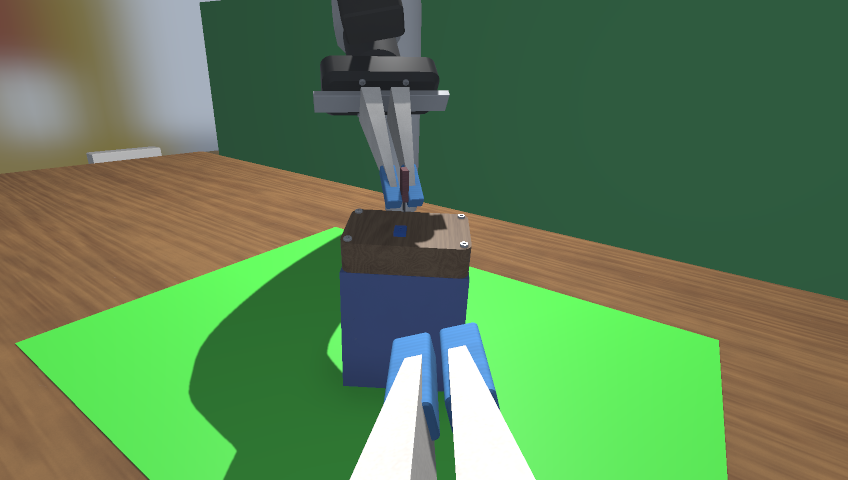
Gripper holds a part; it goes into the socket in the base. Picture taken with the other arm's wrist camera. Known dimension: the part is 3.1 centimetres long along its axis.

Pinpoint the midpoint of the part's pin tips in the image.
(403, 210)
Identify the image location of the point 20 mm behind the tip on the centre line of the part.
(404, 184)
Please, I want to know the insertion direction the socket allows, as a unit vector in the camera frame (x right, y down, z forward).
[-0.04, 0.88, 0.48]
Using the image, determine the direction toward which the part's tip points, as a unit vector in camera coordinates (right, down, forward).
[-0.04, 0.88, 0.48]
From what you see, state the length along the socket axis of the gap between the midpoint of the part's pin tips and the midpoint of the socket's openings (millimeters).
15.4
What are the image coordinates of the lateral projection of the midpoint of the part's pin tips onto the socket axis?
(400, 210)
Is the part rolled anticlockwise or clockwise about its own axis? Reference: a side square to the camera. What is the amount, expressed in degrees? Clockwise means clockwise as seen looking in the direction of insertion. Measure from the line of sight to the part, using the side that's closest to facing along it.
Unclear from this view: somewhere between 32° clockwise and 40° anticlockwise. I'd look again from closer, or from another side.
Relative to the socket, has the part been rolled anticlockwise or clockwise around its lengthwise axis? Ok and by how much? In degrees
Unclear from this view: probably between 14° clockwise and 58° anticlockwise. A closer look or another angle would help.
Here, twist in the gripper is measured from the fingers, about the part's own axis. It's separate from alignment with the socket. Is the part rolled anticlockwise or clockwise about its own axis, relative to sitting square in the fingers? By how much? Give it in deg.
Unclear from this view: somewhere between 13° clockwise and 59° anticlockwise. A closer look or another angle would help.
